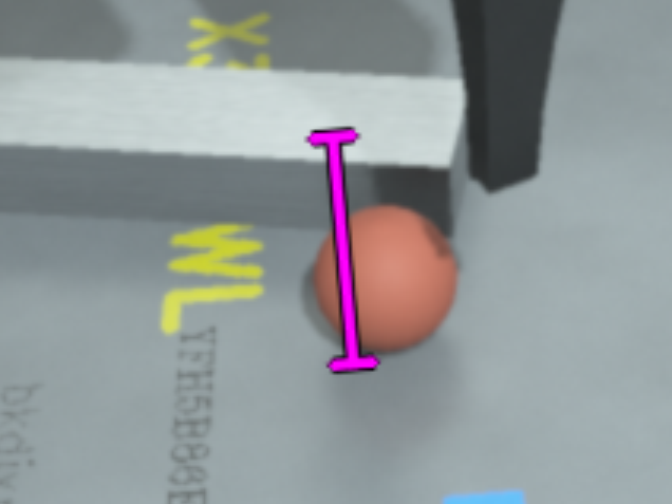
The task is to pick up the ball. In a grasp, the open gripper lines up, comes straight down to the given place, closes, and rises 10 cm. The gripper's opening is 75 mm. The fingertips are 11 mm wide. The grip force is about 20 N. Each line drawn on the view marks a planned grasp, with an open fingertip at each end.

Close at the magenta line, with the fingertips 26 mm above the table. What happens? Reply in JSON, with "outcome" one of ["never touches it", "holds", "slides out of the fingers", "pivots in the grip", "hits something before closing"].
{"outcome": "slides out of the fingers"}
